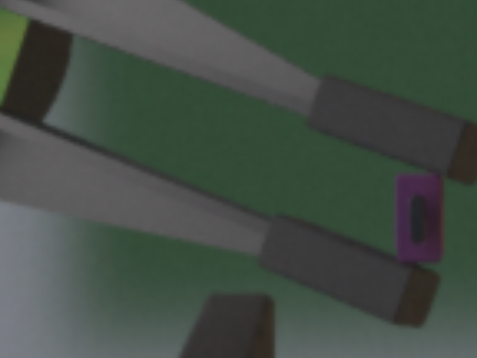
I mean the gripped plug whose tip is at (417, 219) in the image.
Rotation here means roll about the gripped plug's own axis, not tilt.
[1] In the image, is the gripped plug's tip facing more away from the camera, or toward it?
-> toward

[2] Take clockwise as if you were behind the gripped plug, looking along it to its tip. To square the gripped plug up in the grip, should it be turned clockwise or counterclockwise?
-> counterclockwise

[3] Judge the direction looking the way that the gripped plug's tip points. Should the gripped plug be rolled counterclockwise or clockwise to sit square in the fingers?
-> counterclockwise
